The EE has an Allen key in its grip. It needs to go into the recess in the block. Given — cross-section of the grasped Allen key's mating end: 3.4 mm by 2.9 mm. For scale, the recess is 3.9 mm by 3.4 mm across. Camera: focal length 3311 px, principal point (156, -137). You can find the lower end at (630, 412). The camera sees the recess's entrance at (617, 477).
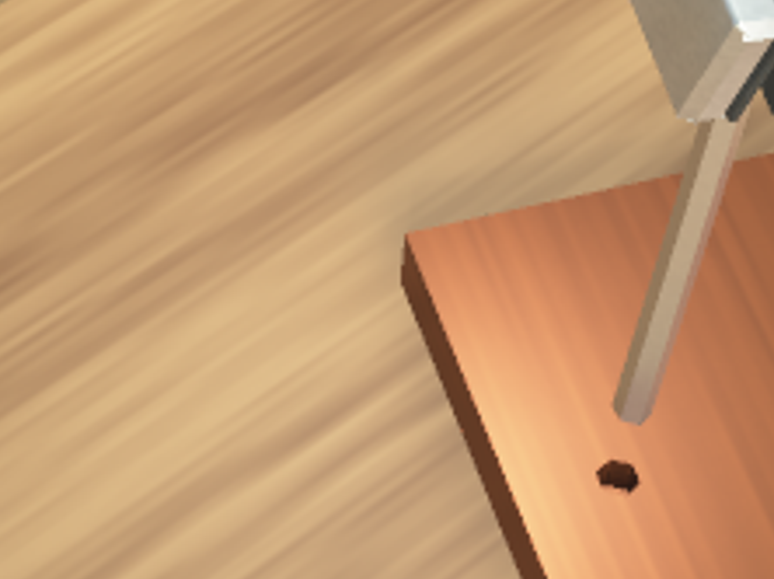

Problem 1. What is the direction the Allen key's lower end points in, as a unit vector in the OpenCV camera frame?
[-0.13, 0.78, 0.62]
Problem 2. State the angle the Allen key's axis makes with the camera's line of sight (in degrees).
44.6 degrees
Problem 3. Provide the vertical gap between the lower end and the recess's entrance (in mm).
9.5 mm
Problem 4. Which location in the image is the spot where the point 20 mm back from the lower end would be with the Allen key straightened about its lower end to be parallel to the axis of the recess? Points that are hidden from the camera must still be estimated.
(659, 266)
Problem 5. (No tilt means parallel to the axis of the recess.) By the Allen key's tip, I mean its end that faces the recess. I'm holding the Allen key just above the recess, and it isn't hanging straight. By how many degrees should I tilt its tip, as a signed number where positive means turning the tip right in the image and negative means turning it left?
4.5°
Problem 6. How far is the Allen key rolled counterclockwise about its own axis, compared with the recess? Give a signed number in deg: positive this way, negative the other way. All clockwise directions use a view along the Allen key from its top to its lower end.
2.2
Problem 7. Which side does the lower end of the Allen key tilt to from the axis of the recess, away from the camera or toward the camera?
toward
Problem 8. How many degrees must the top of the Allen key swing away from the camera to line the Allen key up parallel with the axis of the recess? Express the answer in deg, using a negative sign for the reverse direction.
-9.0
